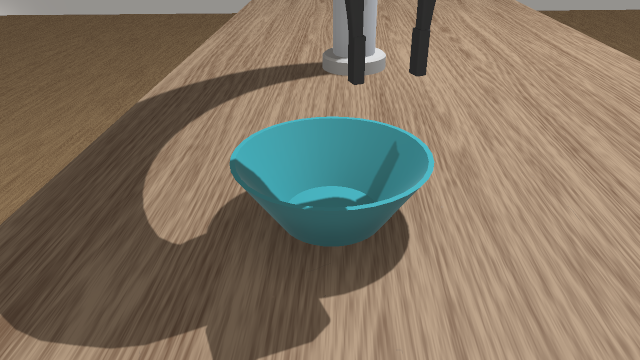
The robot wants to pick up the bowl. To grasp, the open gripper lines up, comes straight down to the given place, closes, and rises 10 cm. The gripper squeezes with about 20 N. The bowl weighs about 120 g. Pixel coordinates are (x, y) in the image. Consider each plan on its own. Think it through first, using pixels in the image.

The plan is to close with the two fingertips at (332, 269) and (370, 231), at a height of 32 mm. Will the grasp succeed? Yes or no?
Way in: a finger hits the bowl at (379, 201).
Answer: No

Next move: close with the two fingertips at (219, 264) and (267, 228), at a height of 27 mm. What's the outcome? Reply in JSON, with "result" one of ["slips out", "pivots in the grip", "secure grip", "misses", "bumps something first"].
Way in: a finger hits the bowl at (259, 195).
Answer: {"result": "bumps something first"}
